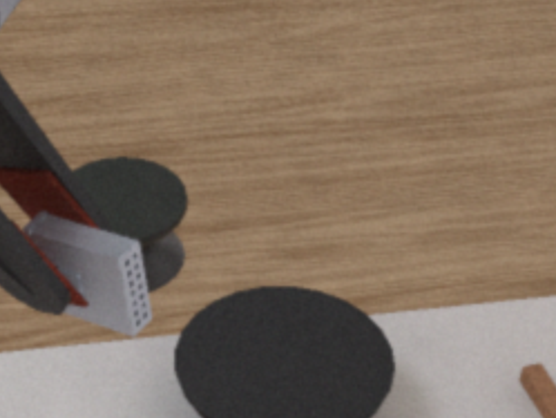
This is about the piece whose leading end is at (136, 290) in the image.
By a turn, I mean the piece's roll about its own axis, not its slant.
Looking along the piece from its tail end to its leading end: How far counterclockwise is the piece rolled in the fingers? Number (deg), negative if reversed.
+20
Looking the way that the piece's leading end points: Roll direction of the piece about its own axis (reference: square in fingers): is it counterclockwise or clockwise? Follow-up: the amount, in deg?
Counterclockwise, 20°
